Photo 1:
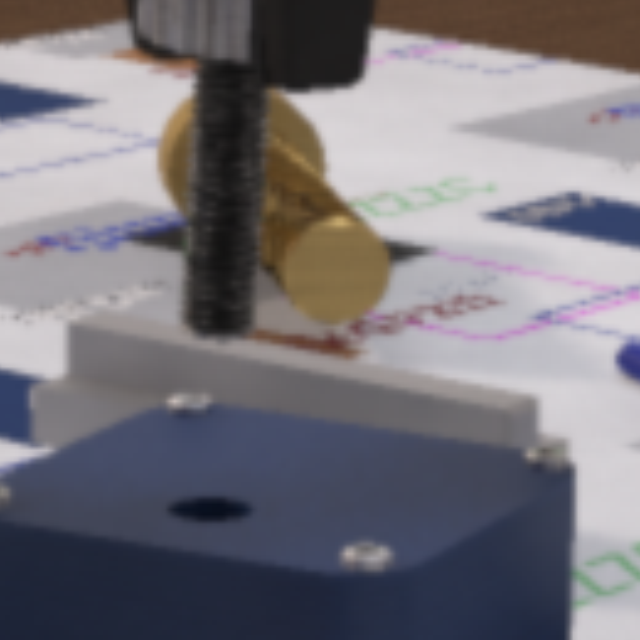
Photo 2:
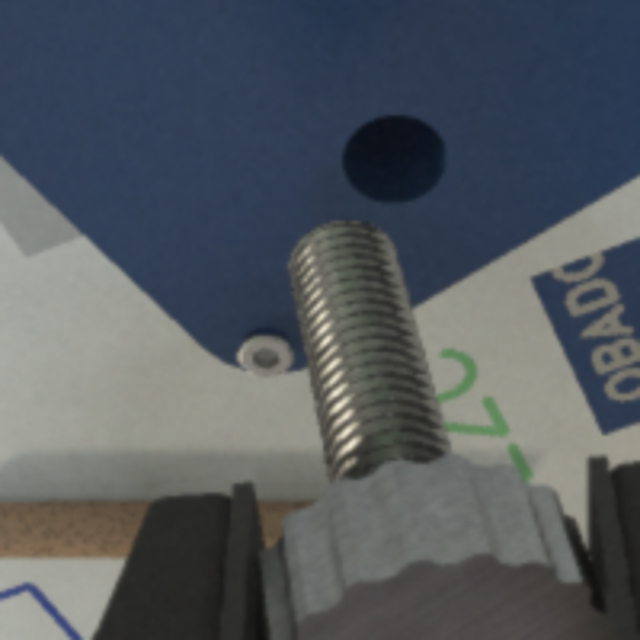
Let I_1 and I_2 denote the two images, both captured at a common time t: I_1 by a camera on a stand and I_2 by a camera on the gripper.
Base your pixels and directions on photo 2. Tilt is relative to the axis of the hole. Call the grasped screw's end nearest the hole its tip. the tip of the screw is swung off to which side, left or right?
left

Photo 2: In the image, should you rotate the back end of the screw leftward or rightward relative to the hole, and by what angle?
Leftward, 5.8°

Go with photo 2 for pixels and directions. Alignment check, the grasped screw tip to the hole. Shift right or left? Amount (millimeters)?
6 mm right

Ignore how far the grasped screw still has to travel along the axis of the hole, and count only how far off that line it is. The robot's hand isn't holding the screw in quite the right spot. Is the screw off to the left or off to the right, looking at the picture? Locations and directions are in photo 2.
It's off to the left.

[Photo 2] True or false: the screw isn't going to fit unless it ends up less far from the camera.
False

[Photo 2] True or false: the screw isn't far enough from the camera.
True
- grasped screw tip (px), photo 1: [216, 329]
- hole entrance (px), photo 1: [210, 509]
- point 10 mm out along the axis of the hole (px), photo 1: [210, 434]
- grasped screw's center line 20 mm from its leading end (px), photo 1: [226, 180]
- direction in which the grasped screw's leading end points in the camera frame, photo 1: [-0.13, 0.93, 0.34]
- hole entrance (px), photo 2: [394, 160]
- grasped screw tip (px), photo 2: [342, 261]
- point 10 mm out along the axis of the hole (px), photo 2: [401, 216]
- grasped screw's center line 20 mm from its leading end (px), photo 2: [377, 406]
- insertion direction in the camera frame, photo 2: [-0.09, -0.63, 0.77]
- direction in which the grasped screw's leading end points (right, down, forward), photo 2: [-0.19, -0.61, 0.77]
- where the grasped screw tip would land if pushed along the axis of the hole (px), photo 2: [334, 130]
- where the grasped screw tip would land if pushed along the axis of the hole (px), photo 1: [215, 494]
